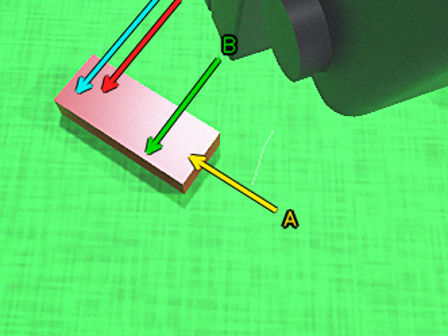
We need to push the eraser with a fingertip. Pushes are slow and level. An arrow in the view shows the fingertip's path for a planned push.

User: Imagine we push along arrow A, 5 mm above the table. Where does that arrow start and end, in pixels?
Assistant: From (274, 209) to (191, 157)

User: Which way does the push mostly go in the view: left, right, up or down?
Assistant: left

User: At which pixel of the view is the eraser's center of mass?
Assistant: (137, 122)

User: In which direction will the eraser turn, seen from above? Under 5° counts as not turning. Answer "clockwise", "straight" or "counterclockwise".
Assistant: straight
